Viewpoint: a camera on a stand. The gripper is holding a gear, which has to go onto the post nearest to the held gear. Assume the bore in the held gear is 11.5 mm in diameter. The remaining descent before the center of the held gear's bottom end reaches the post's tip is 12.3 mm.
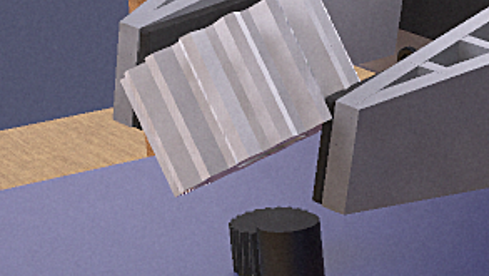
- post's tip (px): (287, 221)
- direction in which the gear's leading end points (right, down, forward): [0.43, 0.90, -0.05]
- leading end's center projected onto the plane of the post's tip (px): (281, 231)
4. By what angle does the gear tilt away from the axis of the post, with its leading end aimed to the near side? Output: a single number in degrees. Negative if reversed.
17
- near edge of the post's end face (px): (288, 231)
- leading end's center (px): (273, 150)
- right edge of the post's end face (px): (319, 218)
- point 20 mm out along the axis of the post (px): (274, 91)
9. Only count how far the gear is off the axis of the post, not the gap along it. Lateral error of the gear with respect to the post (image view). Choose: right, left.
Left
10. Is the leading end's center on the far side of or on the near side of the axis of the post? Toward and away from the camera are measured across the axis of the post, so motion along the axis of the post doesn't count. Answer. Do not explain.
near side
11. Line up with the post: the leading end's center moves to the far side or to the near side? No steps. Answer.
far side
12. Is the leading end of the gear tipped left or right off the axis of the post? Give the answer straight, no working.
right
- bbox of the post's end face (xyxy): [255, 211, 319, 232]
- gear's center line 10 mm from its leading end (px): (243, 88)
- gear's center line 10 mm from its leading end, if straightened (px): (266, 83)
